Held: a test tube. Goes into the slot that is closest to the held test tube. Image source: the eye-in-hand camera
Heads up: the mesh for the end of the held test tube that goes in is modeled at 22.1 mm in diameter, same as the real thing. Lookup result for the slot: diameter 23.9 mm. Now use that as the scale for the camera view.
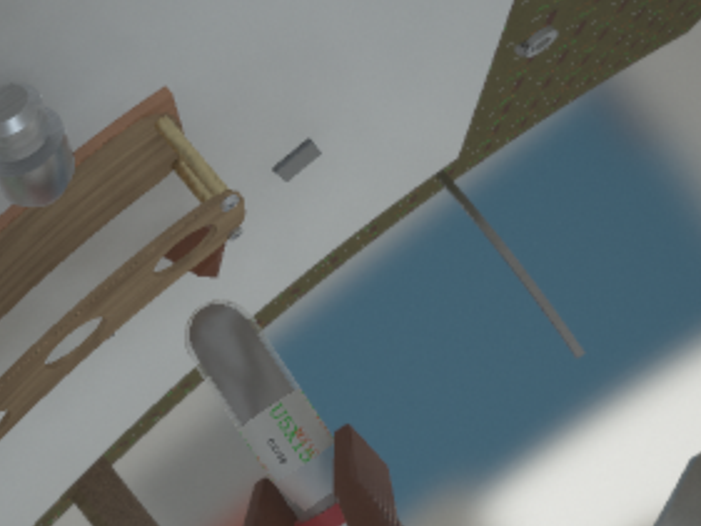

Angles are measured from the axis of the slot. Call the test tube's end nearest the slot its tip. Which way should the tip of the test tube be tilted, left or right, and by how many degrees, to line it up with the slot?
Left, 5 degrees
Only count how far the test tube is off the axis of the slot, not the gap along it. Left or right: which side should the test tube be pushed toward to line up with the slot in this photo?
right
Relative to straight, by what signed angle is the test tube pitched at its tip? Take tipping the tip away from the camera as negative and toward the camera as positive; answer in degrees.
-5°
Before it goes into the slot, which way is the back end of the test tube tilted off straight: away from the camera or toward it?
The back end is tilted 5° toward the camera.
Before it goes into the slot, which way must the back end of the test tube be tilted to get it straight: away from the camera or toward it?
The back end must be tilted 5° away from the camera.
